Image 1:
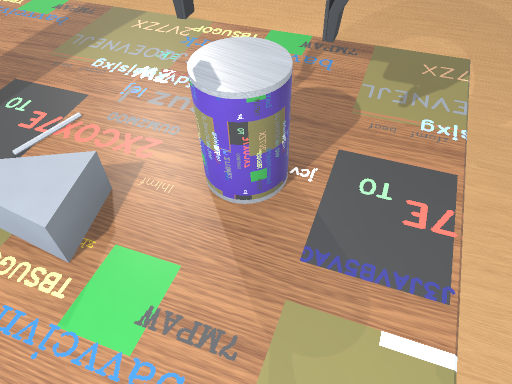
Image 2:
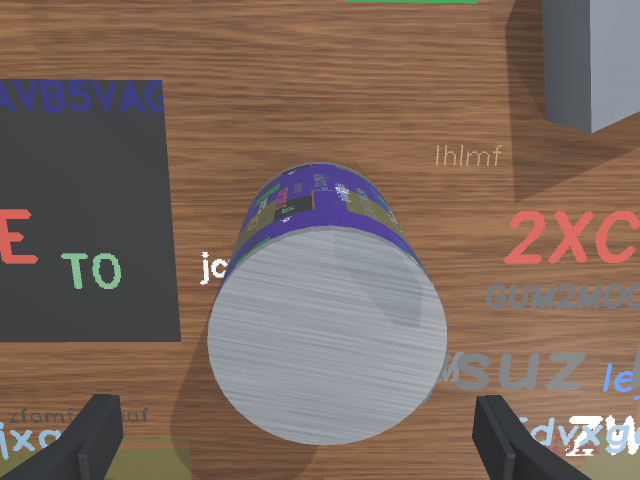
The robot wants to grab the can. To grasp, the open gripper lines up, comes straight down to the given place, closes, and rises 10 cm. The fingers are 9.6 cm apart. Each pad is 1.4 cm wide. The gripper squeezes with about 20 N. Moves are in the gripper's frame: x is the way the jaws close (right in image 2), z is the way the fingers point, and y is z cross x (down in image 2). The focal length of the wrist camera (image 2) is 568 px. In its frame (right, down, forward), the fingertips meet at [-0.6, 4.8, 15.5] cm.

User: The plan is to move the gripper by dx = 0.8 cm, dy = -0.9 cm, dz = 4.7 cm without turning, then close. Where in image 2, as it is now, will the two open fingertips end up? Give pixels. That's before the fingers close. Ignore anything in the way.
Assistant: [185, 311] and [461, 313]

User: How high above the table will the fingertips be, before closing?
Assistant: 8.6 cm

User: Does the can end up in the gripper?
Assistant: Yes.
